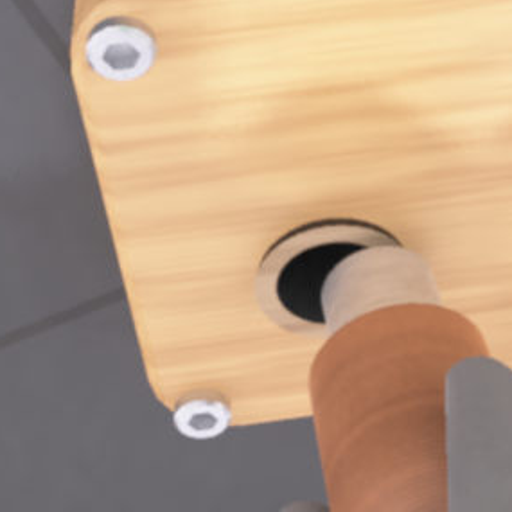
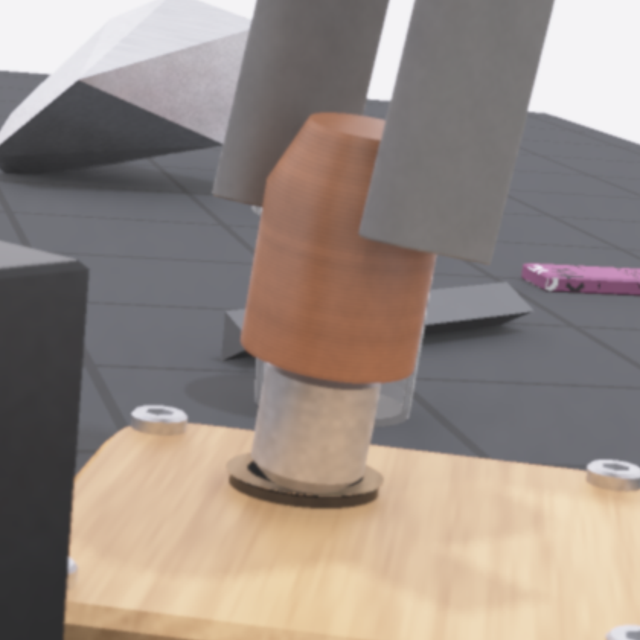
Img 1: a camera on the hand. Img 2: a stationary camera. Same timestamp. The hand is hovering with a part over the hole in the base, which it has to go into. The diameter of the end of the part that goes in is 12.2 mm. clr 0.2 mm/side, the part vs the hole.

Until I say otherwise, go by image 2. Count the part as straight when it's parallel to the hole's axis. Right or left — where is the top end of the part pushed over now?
It is pushed over to the right.
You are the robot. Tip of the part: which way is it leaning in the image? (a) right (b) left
b
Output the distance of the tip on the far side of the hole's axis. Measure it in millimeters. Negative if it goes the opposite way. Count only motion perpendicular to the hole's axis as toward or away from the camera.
-4.4
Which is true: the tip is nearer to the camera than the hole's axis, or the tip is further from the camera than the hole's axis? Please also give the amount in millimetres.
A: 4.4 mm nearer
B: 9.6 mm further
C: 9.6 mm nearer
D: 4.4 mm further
A
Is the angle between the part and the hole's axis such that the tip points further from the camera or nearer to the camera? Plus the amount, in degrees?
Further, 4°
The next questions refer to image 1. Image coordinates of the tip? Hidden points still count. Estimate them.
[375, 279]
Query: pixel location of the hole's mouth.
[334, 283]
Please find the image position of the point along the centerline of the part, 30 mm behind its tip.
[432, 500]
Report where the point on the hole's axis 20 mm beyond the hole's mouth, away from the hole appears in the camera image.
[352, 435]
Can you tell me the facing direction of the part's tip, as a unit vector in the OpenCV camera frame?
[-0.19, -0.50, 0.84]
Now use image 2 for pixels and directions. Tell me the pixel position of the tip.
[304, 478]
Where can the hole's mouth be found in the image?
[305, 472]
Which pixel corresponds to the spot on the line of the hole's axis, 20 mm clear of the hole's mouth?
[323, 291]
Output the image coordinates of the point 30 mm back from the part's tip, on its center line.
[354, 203]
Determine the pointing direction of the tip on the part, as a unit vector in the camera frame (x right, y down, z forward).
[-0.17, 0.93, 0.32]
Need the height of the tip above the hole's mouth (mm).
0.6 mm
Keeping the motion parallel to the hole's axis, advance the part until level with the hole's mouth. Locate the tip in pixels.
[304, 483]
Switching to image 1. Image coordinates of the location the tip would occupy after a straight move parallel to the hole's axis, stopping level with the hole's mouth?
[374, 275]
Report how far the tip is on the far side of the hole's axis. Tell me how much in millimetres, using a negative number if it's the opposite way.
-0.4
